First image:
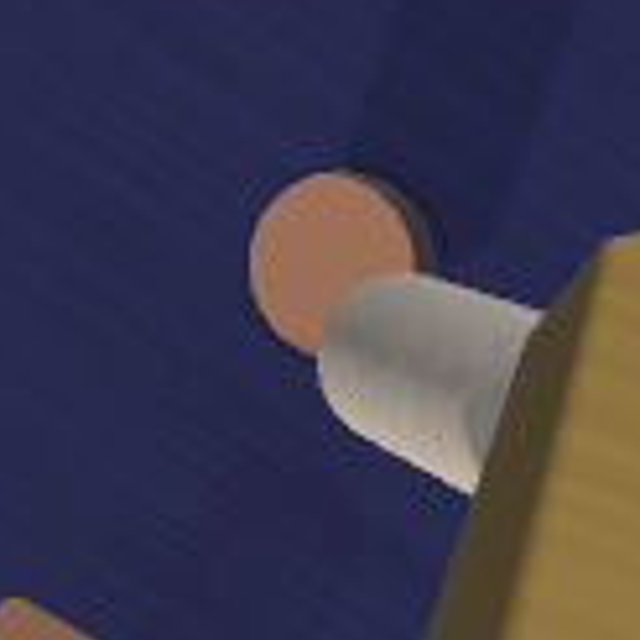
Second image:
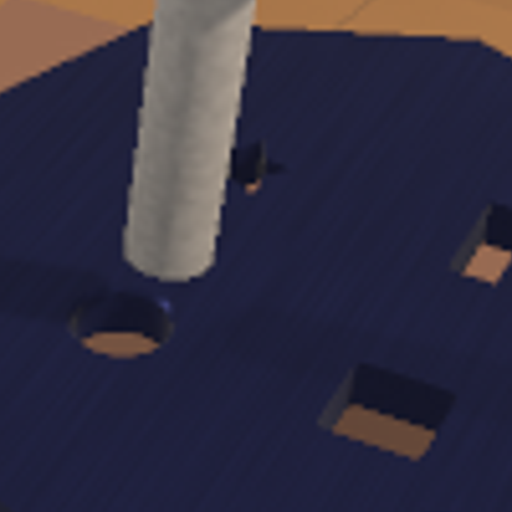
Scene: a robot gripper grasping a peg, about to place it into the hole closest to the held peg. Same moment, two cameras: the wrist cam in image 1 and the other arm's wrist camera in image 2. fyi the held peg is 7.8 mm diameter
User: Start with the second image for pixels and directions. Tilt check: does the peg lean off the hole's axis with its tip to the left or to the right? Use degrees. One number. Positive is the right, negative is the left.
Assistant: -4
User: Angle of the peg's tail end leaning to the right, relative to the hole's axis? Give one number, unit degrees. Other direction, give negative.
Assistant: +4
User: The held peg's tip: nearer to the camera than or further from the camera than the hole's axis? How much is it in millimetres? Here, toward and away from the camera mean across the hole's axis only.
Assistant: further, 1.7 mm
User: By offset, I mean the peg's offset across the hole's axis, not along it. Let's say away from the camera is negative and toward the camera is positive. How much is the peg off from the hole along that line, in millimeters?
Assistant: -1.7 mm
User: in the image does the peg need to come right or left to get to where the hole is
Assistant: left
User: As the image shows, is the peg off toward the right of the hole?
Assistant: Yes
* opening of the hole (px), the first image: (347, 267)
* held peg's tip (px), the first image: (404, 359)
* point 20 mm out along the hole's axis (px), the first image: (463, 272)
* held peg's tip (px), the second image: (168, 251)
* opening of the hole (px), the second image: (121, 319)
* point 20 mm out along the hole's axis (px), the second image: (130, 129)
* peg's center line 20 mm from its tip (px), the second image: (198, 50)
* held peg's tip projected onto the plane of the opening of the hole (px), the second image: (164, 310)
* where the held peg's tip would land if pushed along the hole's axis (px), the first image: (370, 354)
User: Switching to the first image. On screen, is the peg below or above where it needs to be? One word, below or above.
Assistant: below
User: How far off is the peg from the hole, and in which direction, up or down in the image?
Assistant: 4.1 mm down
